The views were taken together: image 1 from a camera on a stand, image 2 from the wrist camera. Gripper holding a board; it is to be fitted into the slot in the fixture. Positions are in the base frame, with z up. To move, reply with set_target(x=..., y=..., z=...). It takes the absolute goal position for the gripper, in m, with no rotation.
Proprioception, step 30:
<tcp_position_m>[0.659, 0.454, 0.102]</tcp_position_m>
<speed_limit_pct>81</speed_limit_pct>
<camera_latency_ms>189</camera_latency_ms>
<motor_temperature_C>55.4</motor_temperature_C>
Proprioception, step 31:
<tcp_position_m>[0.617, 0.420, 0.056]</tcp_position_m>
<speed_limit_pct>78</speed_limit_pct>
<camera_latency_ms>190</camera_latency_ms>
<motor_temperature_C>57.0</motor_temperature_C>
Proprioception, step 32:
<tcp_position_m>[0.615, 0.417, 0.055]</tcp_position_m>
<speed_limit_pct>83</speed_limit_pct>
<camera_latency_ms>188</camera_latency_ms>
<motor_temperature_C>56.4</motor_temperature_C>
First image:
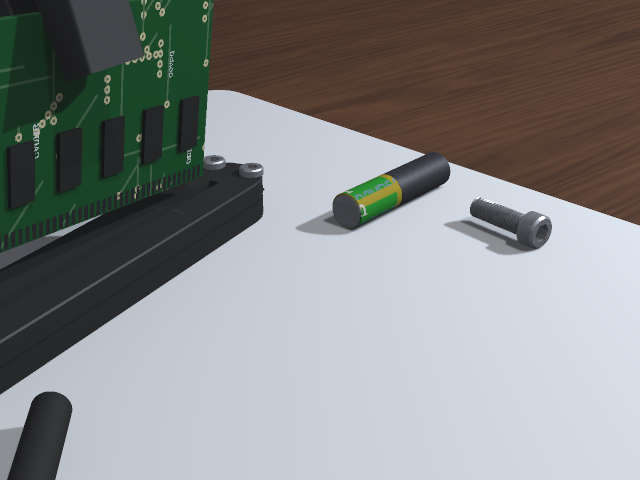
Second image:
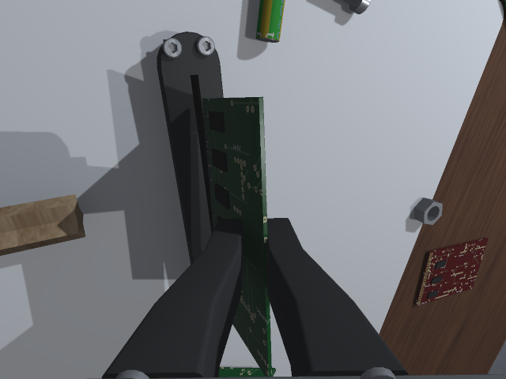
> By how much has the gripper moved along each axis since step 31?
[-0.002, -0.003, -0.001]
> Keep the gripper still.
set_target(x=0.615, y=0.417, z=0.055)
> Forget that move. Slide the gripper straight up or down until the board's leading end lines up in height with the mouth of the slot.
set_target(x=0.615, y=0.417, z=0.046)
